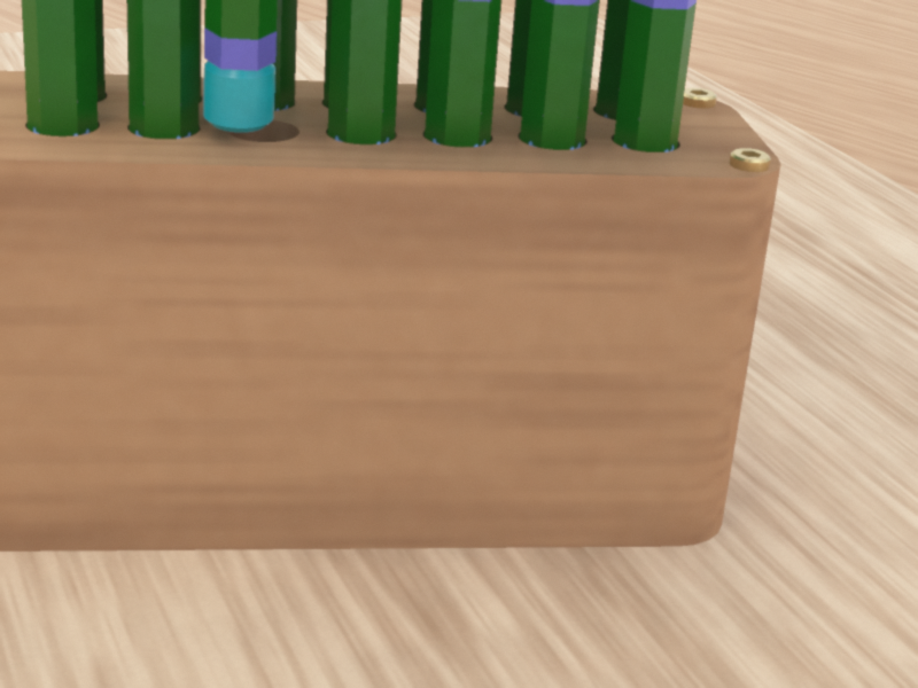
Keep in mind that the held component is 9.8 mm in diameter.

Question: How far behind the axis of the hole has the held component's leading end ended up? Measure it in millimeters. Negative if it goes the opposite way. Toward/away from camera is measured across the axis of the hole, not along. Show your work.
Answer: Bottom at (238, 122), hole at (263, 130)
Gap along the axis ≈ 2.1 mm
Pushed straight in, it lands at (238, 136)
Its miss has a component of 6.8 px toward the viewer
Scale that way ≈ 2.25 px/mm
Offset = 6.8 / 2.25 = 3.0 mm
So: -3.0
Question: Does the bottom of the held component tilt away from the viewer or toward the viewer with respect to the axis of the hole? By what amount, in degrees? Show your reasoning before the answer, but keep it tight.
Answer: If it were straight, the held component would be seen about 72° from end-on
It's seen about 69° from end-on
Its rear end leans 72 - 69 = 3° toward the viewer, so its bottom points away from the viewer
So: away, 3 degrees
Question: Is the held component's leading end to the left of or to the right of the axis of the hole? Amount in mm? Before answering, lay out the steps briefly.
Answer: Bottom at (238, 122), hole at (263, 130)
Gap along the axis ≈ 2.1 mm
Pushed straight in, it lands at (238, 136)
Its miss has a component of 25.0 px to the left
Scale that way ≈ 7.08 px/mm
Offset = 25.0 / 7.08 = 3.5 mm
So: left, 3.5 mm
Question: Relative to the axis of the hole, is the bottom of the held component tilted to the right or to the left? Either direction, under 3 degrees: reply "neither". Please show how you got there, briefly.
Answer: Bottom at (238, 122)
10 mm back along its center line: (239, 54)
If it were straight, that would be at (239, 53)
The difference has a component of 0.7 px to the right
At about 7.31 px/mm, that's 0.7 / 7.31 = 0.1 mm
Its rear end leans asin(0.1 / 10) = 1° that way, so its bottom points to the left
So: neither
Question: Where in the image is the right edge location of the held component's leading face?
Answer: (266, 123)
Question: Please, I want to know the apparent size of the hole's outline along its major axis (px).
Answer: 72 px
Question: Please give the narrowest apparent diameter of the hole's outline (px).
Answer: 23 px
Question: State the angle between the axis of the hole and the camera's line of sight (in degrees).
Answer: 72 degrees
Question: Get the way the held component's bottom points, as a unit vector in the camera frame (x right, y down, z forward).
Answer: [-0.08, 0.88, 0.47]
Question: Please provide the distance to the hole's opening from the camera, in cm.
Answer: 23.6 cm
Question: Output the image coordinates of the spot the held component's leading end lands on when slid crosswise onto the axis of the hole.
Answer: (263, 116)
